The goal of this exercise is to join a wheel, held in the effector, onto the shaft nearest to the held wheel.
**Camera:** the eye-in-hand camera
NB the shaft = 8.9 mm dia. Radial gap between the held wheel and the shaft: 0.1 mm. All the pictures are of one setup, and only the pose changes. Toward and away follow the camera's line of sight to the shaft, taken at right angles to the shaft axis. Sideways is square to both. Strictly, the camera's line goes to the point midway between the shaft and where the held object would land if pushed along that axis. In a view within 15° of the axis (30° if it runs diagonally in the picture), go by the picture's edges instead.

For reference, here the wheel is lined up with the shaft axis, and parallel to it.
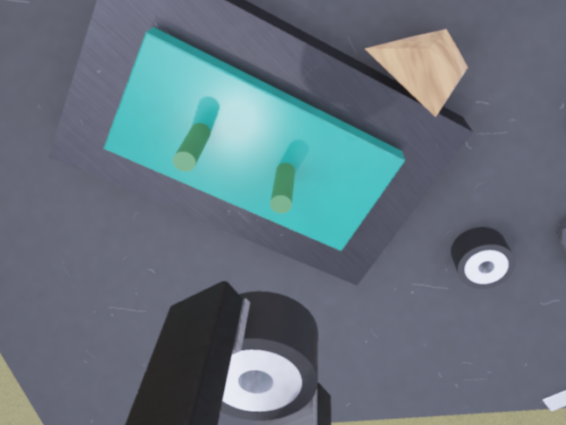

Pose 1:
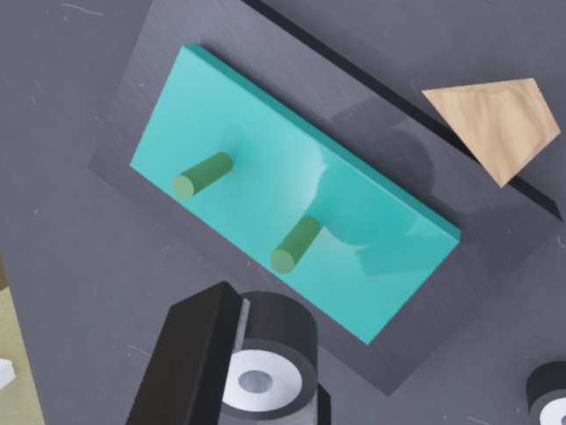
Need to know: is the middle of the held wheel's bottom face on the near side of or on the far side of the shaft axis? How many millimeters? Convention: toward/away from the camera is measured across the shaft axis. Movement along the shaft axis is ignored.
5.3 mm to the far side
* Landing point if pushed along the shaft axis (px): x=292, y=286

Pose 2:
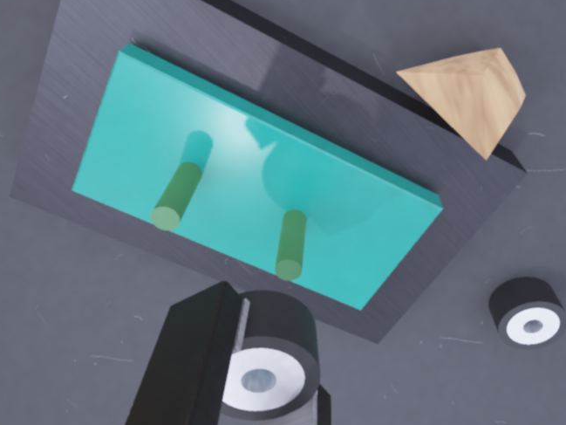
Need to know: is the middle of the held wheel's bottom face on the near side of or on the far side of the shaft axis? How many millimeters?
4.3 mm to the far side
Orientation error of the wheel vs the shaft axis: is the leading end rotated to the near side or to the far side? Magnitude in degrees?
2° to the far side
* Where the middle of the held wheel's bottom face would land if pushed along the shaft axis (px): x=269, y=277

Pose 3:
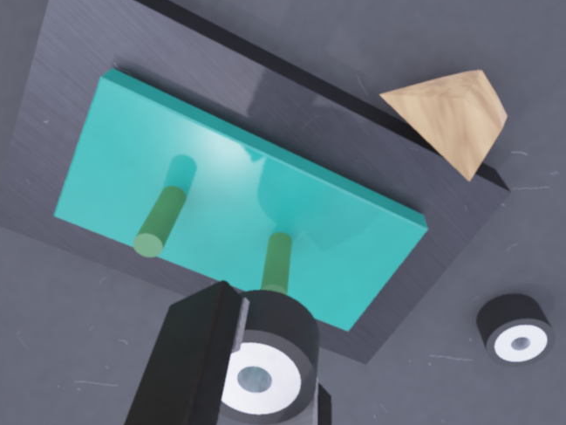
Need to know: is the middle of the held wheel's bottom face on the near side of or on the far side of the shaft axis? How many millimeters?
1.1 mm to the near side
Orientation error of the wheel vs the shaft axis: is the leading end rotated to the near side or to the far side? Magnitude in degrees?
6° to the far side
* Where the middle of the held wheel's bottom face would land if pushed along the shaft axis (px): x=270, y=292

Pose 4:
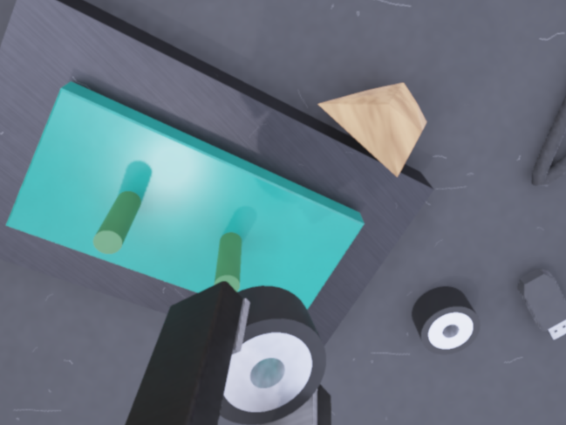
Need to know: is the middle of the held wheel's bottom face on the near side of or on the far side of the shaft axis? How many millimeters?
7.1 mm to the near side
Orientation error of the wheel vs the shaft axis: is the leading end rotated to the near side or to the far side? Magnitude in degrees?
7° to the far side
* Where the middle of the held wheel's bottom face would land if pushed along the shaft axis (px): x=256, y=268

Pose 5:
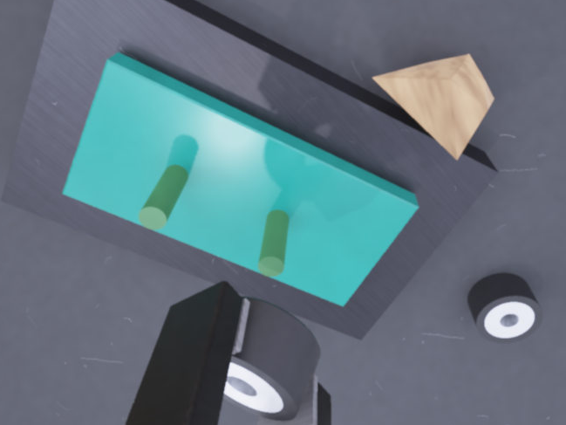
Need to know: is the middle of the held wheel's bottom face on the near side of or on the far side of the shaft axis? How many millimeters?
2.0 mm to the near side
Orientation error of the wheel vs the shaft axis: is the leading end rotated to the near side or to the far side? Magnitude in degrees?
16° to the near side
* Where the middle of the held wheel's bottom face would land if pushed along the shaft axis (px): x=278, y=263
